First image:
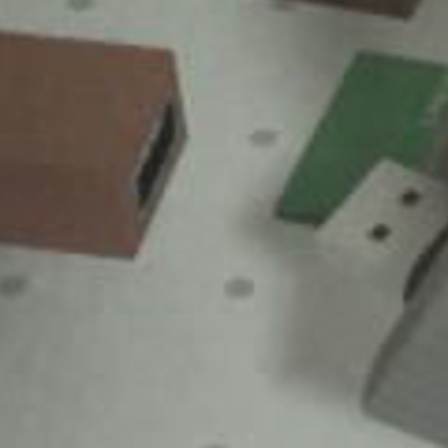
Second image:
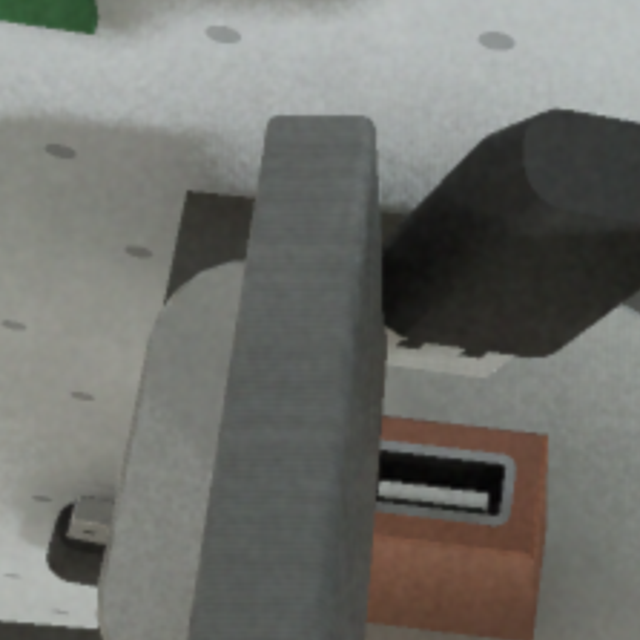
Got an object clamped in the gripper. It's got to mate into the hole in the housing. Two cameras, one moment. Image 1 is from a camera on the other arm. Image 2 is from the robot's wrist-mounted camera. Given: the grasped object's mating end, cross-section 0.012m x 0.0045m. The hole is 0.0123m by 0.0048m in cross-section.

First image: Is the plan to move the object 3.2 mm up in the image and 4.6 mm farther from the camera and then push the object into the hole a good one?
No. That move goes the wrong way. Tilt the object's back end 15.2° up in the image and 16.8° farther from the camera, pivoting on its leading end. Twist it 6.6° clockwise, as seen from its back end. Move the object 3.2 mm up in the image and 4.6 mm closer to the camera. Then push it straight in.
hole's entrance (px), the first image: [155, 154]
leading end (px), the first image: [351, 210]
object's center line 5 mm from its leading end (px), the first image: [392, 228]
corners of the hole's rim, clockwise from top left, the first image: [170, 96], [176, 134], [141, 213], [134, 176]
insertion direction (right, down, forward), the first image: [-0.98, -0.14, 0.14]
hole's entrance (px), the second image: [433, 482]
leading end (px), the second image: [418, 343]
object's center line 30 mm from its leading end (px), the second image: [564, 215]
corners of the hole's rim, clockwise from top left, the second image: [369, 448], [506, 464], [499, 516], [361, 500]
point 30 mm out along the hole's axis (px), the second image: [418, 361]
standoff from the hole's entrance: 19.4 mm
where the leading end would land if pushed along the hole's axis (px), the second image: [428, 421]
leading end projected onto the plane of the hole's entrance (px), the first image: [167, 188]
